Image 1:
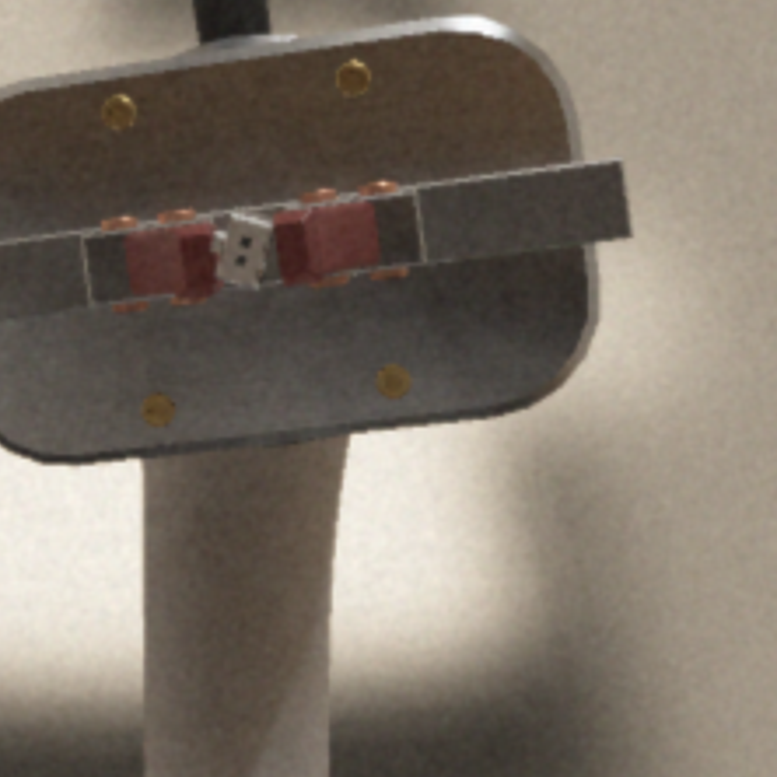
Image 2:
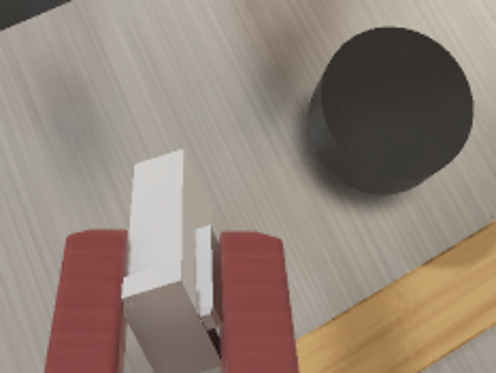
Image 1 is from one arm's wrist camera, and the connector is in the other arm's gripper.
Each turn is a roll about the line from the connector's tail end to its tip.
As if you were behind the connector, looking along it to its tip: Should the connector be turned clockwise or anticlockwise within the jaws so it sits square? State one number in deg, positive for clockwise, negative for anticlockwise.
22
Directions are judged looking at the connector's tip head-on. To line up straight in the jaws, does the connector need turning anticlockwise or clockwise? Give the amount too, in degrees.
Anticlockwise, 22 deg
